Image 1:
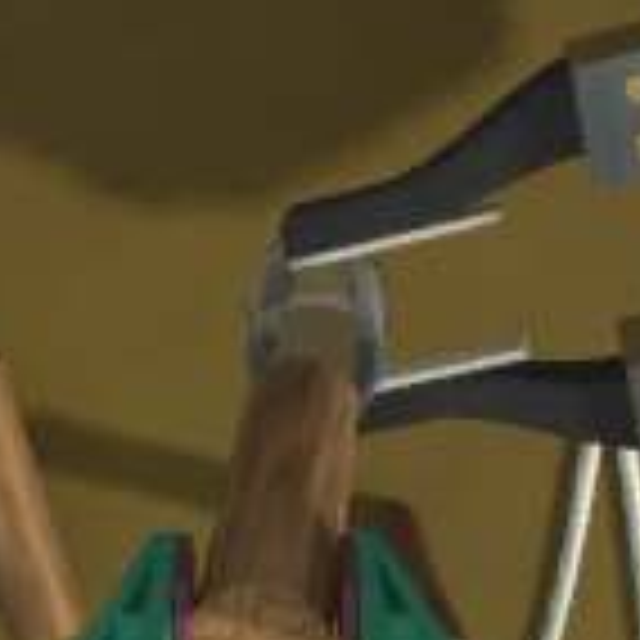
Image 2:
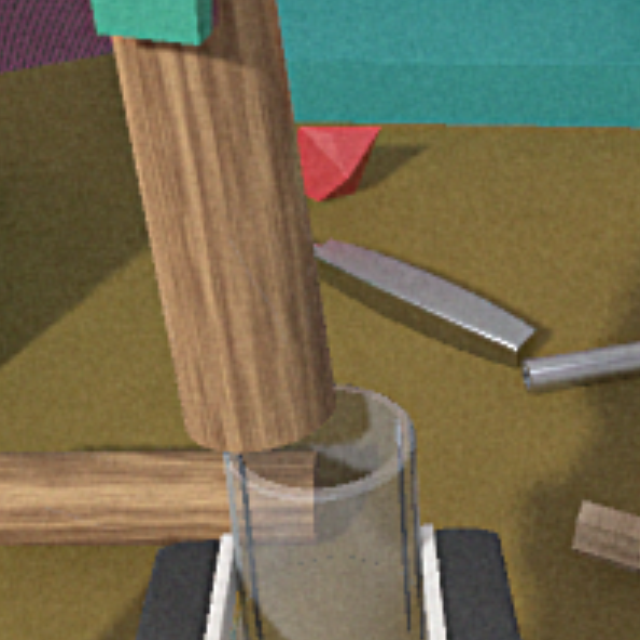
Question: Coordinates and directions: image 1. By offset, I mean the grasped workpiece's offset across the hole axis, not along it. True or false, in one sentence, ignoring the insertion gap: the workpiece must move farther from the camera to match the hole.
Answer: False, it must not move farther from the camera.
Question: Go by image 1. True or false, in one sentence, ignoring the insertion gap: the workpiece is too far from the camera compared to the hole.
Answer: True, it is too far from the camera.
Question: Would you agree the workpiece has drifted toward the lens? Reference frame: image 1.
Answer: No
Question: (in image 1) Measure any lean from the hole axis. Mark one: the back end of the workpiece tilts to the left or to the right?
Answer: left
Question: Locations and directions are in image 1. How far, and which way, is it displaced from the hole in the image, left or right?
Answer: 1.5 mm left
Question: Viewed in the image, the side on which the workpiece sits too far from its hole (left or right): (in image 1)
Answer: Left
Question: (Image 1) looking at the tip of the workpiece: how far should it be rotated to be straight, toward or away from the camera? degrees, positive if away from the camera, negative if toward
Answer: +5°
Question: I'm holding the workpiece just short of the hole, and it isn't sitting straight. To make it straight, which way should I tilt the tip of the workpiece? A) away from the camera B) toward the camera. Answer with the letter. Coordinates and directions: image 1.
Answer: A
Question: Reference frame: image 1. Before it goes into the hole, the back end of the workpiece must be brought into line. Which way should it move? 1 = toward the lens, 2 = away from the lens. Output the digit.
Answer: 1
